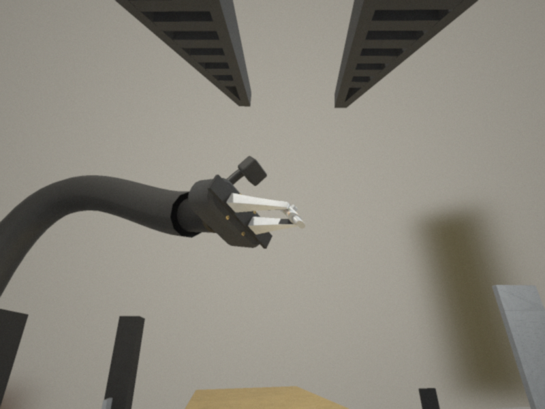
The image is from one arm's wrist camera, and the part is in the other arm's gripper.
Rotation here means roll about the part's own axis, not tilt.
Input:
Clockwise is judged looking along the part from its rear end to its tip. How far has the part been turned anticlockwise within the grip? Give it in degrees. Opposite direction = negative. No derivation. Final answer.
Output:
-9
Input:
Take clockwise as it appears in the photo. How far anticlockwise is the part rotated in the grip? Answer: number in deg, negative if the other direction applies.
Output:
9
